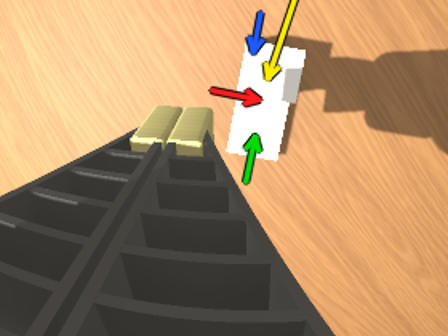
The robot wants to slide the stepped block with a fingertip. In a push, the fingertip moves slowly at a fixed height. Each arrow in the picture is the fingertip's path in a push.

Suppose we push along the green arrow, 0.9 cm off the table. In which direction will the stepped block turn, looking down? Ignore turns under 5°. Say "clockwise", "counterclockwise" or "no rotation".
no rotation
